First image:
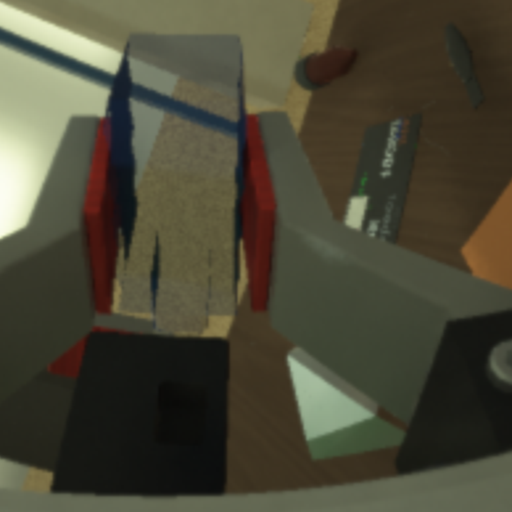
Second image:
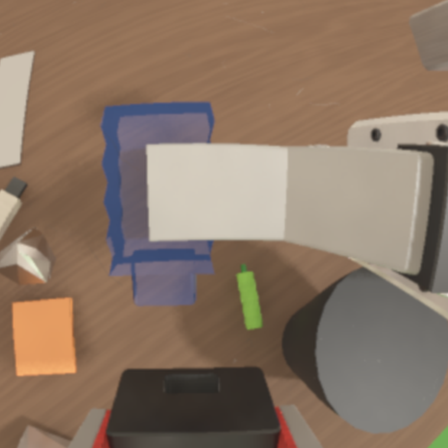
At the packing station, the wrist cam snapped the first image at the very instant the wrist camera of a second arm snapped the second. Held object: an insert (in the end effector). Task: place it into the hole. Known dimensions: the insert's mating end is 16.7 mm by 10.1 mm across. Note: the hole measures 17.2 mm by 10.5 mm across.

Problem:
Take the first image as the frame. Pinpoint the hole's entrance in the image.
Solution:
(181, 412)
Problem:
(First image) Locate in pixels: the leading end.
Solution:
(182, 302)
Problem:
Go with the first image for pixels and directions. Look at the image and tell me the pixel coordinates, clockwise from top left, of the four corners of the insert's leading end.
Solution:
(161, 274), (209, 275), (206, 333), (153, 331)
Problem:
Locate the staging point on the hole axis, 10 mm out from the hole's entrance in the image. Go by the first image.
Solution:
(180, 385)
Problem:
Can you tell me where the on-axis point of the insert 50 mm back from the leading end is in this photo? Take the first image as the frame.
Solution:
(180, 69)
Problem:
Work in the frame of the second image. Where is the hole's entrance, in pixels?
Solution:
(191, 383)
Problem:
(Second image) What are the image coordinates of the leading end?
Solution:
(165, 299)
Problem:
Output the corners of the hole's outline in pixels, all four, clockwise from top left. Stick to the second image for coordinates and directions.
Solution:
(164, 374), (217, 373), (220, 392), (163, 393)
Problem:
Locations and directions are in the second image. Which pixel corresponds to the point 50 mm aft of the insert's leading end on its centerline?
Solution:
(160, 112)
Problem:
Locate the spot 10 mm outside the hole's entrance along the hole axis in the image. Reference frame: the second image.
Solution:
(191, 355)
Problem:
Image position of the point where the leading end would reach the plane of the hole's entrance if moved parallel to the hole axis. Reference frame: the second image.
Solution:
(169, 383)
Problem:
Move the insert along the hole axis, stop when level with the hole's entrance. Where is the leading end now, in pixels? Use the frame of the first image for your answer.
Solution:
(183, 387)
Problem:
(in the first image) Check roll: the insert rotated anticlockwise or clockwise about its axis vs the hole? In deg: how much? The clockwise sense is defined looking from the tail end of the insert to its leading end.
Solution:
0°
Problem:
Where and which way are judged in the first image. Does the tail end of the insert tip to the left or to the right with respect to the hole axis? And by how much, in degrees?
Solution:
0°
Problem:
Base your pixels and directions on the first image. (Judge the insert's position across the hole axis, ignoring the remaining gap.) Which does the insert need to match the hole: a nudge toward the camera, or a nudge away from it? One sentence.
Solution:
It needs a nudge toward the camera.
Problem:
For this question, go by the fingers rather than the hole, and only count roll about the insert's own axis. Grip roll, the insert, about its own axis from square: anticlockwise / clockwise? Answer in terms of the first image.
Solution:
clockwise
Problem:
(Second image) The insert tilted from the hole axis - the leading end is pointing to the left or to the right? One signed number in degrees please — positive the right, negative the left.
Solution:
0
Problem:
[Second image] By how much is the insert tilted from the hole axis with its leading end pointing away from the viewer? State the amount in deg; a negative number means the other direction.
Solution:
0
